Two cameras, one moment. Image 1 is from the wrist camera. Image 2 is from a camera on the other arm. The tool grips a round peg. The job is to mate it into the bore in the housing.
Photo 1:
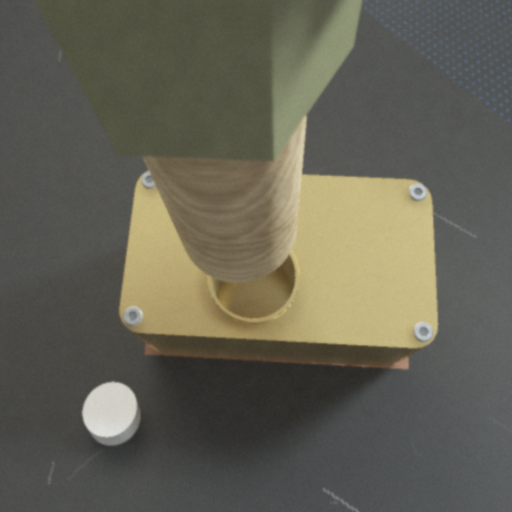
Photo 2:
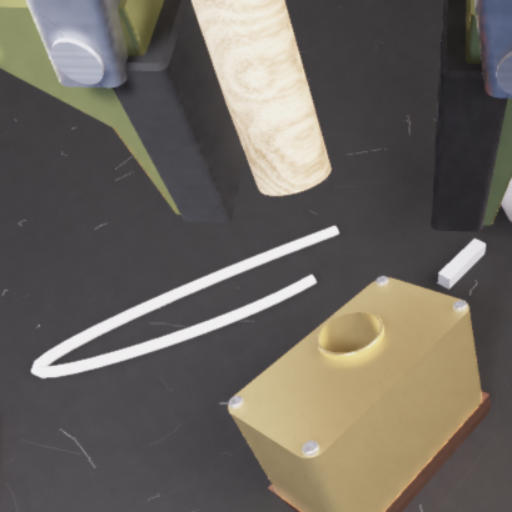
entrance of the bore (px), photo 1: (253,275)
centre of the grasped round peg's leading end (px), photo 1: (238,224)
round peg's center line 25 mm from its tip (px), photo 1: (232,192)
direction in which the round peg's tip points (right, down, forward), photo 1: [0.03, 0.41, 0.91]
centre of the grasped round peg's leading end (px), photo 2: (294,177)
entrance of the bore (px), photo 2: (349,332)
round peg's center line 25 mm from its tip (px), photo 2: (274,114)
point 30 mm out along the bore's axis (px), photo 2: (332,281)
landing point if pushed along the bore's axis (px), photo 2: (345,327)
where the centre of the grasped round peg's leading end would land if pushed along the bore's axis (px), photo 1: (248,287)

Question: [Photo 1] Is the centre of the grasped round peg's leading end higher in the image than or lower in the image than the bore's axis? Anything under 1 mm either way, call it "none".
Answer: lower

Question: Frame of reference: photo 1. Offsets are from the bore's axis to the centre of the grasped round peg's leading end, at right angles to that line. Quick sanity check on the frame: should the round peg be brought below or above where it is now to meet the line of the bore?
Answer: Above

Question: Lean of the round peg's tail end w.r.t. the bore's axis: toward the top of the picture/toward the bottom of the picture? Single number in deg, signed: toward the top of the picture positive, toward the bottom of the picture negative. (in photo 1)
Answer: 1

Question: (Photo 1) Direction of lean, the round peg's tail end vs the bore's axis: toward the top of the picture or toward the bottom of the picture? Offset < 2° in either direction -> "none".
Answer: none

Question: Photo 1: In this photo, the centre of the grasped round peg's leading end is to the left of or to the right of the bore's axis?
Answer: left

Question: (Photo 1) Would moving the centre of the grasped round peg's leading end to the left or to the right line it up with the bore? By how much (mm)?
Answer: 1.9 mm right

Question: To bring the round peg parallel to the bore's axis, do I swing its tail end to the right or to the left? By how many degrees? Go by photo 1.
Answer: 0°
